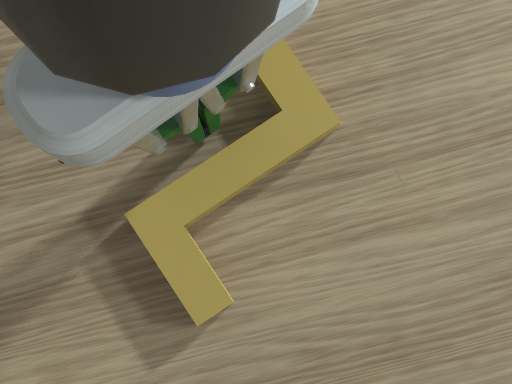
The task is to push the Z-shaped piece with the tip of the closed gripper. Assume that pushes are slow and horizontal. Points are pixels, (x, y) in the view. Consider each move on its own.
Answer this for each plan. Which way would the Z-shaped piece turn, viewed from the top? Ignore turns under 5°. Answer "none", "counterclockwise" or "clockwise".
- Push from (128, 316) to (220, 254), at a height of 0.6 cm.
counterclockwise
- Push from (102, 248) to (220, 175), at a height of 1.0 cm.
none
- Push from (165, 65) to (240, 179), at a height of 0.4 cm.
none
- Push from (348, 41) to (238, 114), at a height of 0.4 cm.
counterclockwise
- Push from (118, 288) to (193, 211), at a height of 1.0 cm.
none
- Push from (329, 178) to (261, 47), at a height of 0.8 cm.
counterclockwise
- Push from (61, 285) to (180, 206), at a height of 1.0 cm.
none
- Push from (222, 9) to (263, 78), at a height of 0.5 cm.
clockwise
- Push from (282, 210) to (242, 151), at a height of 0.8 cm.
counterclockwise
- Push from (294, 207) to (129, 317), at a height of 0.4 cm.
clockwise
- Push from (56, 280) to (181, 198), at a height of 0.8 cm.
none
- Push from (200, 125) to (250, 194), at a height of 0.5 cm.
none
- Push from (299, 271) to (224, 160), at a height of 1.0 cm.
none
